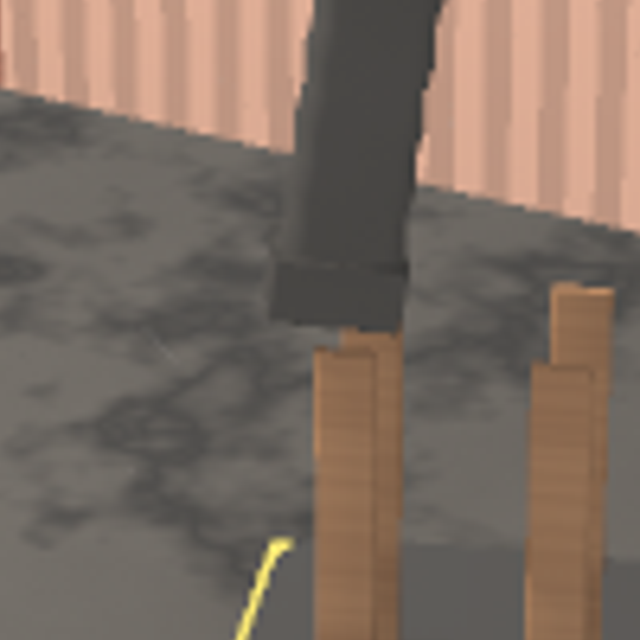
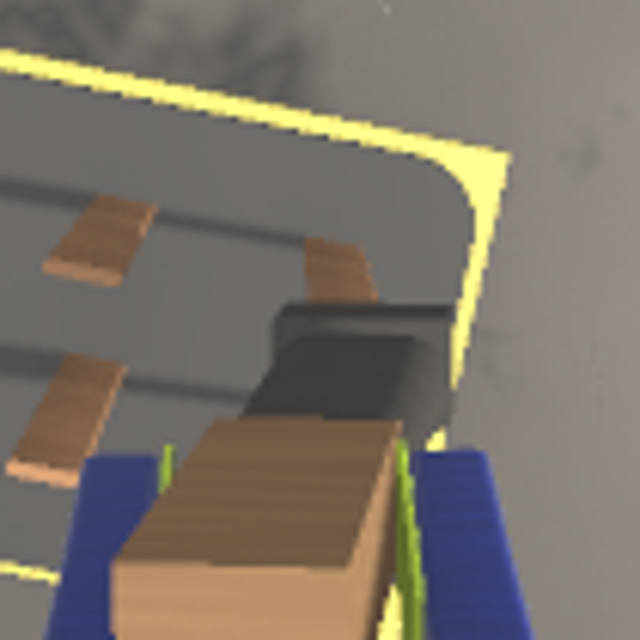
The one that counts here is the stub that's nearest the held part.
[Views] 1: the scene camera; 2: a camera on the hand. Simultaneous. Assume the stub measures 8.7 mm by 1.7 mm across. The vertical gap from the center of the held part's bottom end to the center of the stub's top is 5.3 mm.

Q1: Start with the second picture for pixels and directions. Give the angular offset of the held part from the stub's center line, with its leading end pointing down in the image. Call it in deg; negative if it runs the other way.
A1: -1.0
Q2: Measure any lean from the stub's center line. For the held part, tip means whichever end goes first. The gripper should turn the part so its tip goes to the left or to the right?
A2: So the tip goes to the left.
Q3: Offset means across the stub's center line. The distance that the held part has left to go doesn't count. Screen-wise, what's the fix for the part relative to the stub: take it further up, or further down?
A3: Take it further up on the screen.
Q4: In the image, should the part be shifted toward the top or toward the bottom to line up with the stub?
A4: Toward the top
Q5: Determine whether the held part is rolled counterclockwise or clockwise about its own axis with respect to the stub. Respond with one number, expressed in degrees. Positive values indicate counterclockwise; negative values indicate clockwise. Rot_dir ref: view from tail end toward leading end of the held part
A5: 12.5
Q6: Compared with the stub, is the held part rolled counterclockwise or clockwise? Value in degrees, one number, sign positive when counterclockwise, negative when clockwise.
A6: 12.5
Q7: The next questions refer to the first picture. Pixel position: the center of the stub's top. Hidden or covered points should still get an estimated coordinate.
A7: [345, 351]
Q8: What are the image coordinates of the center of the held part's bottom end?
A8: [330, 310]
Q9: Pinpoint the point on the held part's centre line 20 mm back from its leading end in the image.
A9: [350, 179]
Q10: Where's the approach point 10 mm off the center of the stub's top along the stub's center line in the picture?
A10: [345, 287]
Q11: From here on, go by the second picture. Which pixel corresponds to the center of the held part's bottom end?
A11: [368, 355]
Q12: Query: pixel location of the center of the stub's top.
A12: [349, 326]
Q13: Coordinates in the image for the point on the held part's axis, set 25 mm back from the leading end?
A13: [343, 409]
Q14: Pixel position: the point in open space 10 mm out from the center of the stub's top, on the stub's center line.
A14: [352, 343]
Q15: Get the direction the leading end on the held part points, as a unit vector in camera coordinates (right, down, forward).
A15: [0.15, -0.21, 0.97]
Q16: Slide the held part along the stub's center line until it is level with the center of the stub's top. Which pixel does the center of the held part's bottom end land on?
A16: [366, 346]
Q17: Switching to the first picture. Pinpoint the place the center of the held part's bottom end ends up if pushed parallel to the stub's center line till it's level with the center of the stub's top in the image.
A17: [331, 344]
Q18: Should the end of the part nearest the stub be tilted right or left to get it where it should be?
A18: right
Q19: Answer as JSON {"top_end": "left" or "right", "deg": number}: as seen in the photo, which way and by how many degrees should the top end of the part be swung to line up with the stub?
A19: {"top_end": "left", "deg": 8.0}
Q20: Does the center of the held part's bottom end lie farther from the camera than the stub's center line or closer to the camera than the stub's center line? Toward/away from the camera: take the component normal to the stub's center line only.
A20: Farther
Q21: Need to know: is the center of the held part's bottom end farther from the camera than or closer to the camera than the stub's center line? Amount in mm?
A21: 2.2 mm farther
